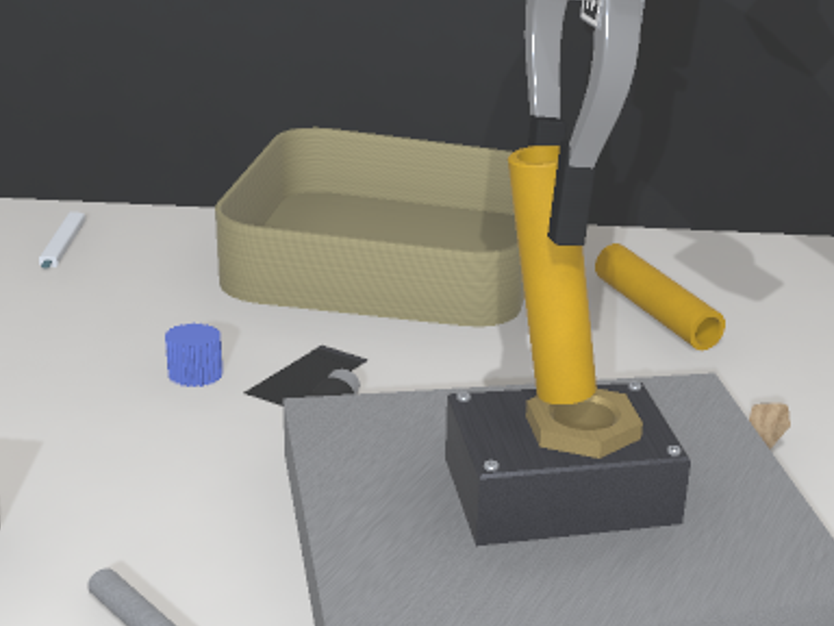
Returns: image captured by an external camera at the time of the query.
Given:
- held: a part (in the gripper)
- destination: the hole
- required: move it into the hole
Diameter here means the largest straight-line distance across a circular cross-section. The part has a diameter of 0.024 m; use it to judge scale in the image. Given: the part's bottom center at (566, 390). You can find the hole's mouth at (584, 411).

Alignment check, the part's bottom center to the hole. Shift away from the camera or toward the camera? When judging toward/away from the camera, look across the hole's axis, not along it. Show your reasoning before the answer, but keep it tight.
Bottom at (566, 390), hole at (584, 411)
Gap along the axis ≈ 2.1 mm
Pushed straight in, it lands at (566, 394)
Its miss has a component of 15.1 px away from the camera
Scale that way ≈ 1.23 px/mm
Offset = 15.1 / 1.23 = 12.3 mm
So: toward

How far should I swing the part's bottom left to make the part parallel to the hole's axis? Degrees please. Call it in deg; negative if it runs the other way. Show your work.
Bottom at (566, 390)
50 mm back along its center line: (554, 275)
If it were straight, that would be at (576, 276)
The difference has a component of 22.1 px left
At about 2.64 px/mm, that's 22.1 / 2.64 = 8.4 mm
Its tail end leans asin(8.4 / 50) = 10° that way, so its bottom points right
So: 10

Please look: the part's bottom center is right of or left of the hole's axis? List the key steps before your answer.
Bottom at (566, 390), hole at (584, 411)
Gap along the axis ≈ 2.1 mm
Pushed straight in, it lands at (566, 394)
Its miss has a component of 19.6 px left
Scale that way ≈ 2.54 px/mm
Offset = 19.6 / 2.54 = 7.7 mm
So: left
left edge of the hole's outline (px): (553, 409)
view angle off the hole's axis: 60 deg
